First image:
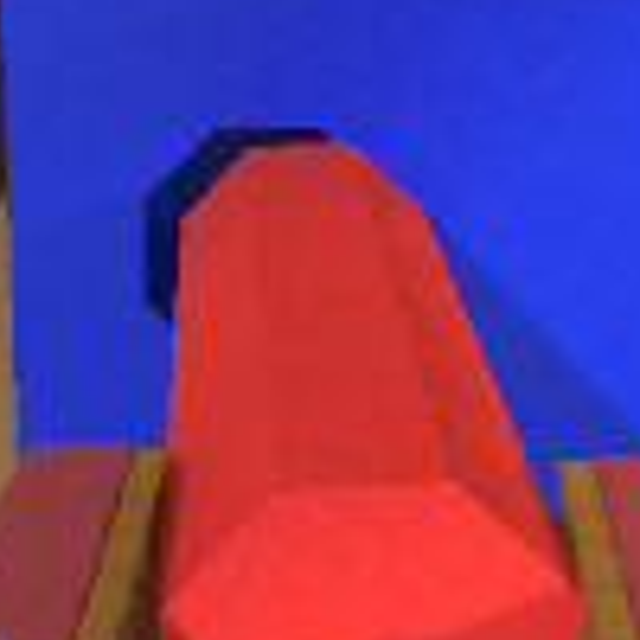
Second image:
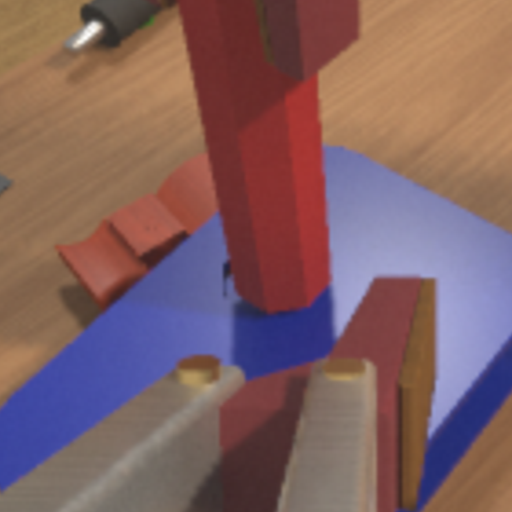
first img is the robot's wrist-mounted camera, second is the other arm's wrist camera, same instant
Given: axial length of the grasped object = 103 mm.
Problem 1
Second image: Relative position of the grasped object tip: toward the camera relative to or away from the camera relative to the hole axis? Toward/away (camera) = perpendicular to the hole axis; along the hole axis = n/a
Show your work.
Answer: The second image: tip at (282, 271), hole at (273, 273)
The first image: tip at (304, 262), hole at (268, 251)
Let g be the gap along the axis, d the offset away from the second image's camera, and s the offset to the right in the second image
s ≈ 2.2 mm
In the second image it looks 0.2 mm out along the axis: 0.62 g + 0.79 d - 0.01 s = 0.2
In the first image it looks 3.6 mm across the axis (right is positive): -0.86 d + 0.5 s = 3.6
Solving: g = 4.1 mm, d = -2.9 mm
=> Toward
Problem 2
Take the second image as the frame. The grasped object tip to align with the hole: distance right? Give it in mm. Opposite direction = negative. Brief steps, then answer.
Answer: Tip at (282, 271), hole at (273, 273)
Gap along the axis ≈ 4.0 mm
Pushed straight in, it lands at (284, 280)
Its miss has a component of 9.1 px right
Scale that way ≈ 4.1 px/mm
Offset = 9.1 / 4.1 = 2.2 mm
=> -2.2
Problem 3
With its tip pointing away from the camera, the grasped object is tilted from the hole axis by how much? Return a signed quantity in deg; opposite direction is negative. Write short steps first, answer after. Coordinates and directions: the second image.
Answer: If it were straight, the grasped object would be seen about 38° from end-on
It's seen about 36° from end-on
Its rear end leans 38 - 36 = 2° toward the camera, so its tip points away from the camera
=> 2
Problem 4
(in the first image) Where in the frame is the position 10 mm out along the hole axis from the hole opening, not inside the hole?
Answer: (264, 276)
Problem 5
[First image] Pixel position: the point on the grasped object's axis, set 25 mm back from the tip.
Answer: (314, 327)
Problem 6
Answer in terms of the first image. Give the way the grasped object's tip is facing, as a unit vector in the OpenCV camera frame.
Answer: [-0.04, -0.25, 0.97]
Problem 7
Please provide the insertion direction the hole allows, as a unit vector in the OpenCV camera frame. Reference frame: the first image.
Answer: [0.01, -0.26, 0.97]
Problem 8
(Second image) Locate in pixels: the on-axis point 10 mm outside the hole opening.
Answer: (267, 248)
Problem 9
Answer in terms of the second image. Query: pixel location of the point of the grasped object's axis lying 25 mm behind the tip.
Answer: (273, 206)
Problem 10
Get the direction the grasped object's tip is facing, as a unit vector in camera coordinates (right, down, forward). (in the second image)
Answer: [-0.07, 0.62, 0.78]
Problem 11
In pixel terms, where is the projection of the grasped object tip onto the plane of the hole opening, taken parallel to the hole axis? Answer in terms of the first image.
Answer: (305, 253)
